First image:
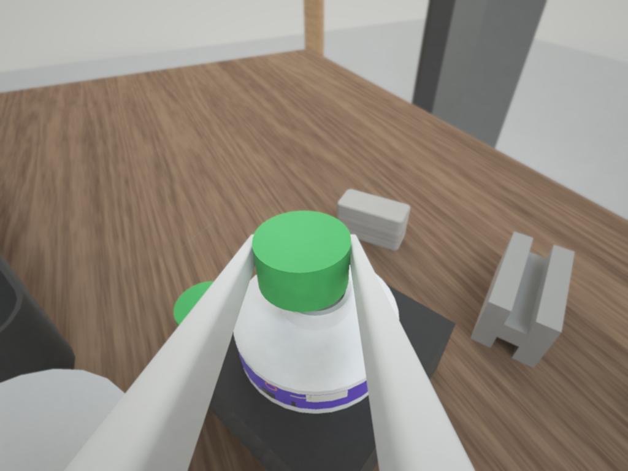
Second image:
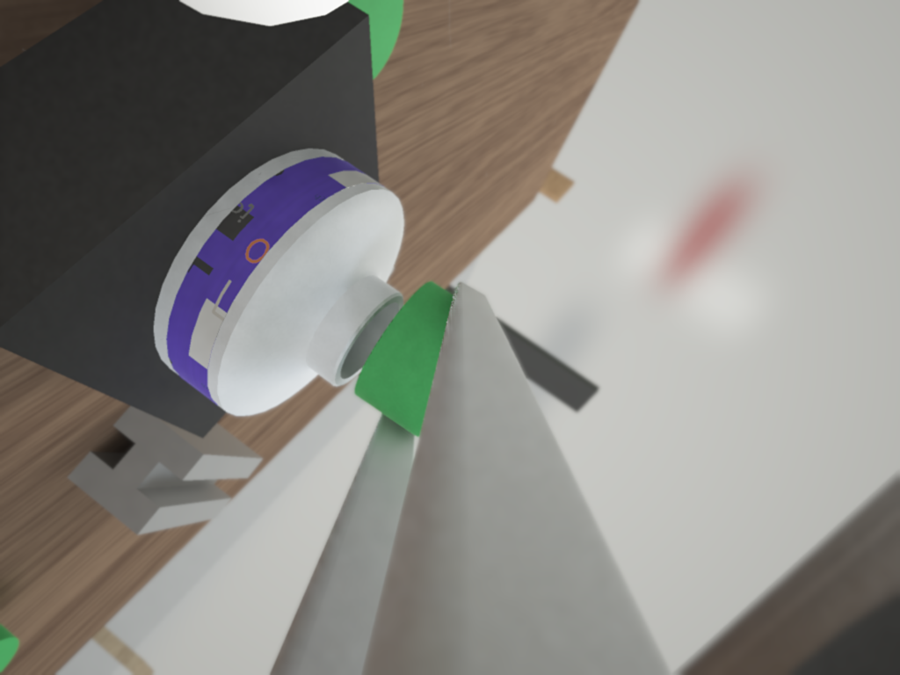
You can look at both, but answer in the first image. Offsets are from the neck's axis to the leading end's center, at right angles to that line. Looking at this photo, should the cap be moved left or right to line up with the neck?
It should be moved right.

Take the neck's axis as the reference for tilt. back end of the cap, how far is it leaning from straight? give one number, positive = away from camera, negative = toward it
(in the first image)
+4°

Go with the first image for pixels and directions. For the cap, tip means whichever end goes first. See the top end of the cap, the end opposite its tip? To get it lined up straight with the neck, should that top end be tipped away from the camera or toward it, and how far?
Toward the camera, 4 degrees.

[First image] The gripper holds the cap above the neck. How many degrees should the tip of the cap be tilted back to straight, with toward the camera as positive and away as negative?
-4°
